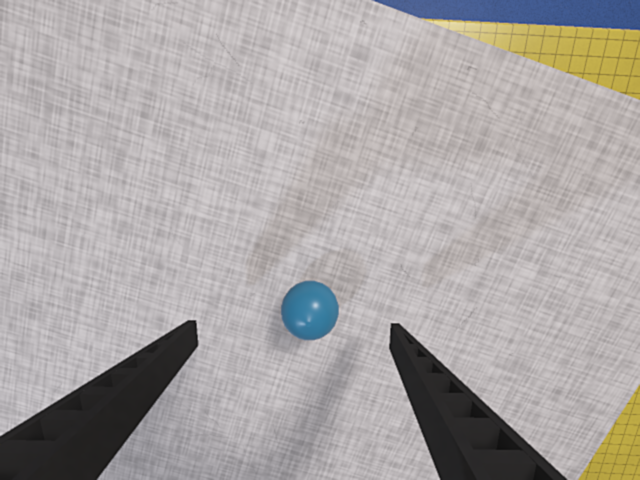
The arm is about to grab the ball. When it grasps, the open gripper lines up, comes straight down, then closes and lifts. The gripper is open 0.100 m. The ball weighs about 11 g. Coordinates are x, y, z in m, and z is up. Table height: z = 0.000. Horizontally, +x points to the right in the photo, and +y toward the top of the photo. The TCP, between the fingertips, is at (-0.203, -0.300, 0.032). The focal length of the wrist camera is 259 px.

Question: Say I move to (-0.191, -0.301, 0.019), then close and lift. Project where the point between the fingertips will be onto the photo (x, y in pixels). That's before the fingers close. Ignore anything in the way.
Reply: (316, 324)

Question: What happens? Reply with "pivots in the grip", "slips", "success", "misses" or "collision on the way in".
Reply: success
